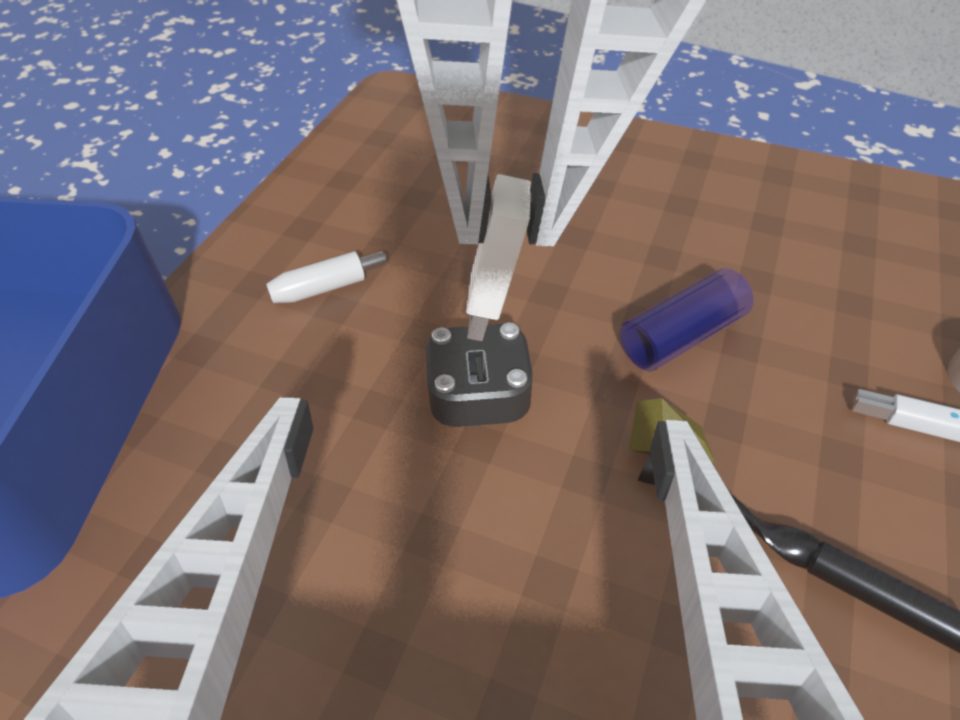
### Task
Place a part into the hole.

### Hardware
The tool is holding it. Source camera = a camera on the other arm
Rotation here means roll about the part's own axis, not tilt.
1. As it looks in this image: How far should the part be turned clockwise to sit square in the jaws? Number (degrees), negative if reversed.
-10
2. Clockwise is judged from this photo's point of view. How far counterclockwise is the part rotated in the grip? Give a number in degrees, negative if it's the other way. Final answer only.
-10
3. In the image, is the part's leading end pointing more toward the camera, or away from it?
Away
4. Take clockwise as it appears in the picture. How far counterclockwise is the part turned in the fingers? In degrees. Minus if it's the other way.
-10
